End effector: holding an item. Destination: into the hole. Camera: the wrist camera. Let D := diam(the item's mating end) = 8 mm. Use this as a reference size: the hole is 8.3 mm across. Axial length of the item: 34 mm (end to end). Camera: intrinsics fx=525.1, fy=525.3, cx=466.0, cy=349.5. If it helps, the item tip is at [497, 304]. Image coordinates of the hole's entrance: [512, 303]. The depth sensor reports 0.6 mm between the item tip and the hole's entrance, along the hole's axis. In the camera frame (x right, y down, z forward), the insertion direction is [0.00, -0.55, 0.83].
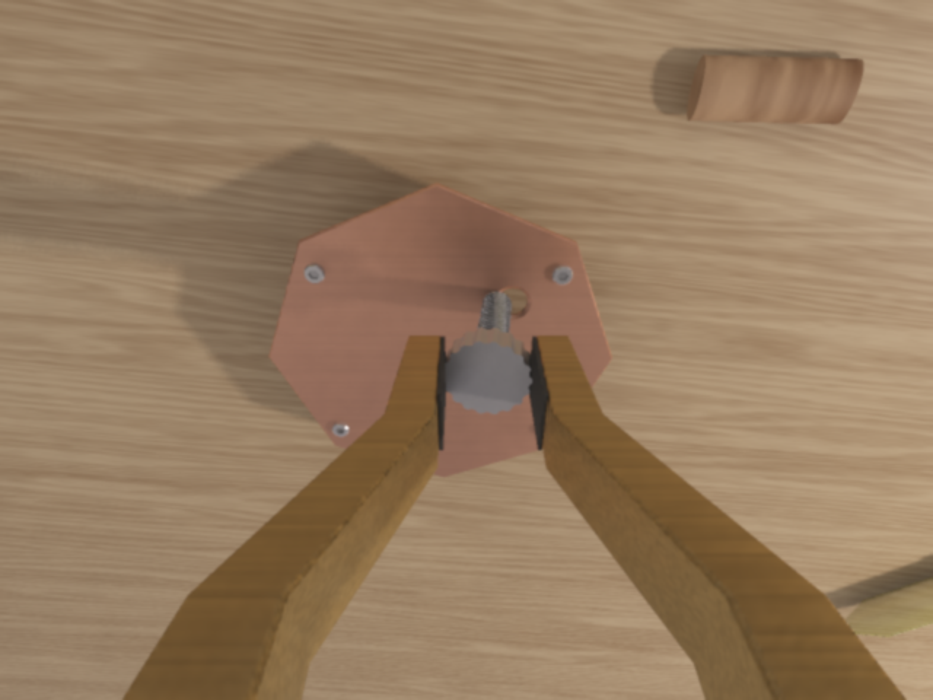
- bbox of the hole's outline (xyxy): [496, 289, 527, 316]
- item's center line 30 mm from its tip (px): [488, 369]
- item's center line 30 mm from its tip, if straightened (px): [503, 370]
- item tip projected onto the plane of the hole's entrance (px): [496, 303]
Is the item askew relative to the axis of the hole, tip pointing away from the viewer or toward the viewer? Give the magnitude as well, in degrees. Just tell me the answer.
away, 1°
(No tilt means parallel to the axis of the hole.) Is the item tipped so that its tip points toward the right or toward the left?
Its tip points toward the right.
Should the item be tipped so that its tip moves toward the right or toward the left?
Its tip should move toward the left.
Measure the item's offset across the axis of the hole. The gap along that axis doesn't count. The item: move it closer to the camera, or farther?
Farther
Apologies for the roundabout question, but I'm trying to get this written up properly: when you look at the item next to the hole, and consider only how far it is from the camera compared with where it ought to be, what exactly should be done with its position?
Move it farther from the camera
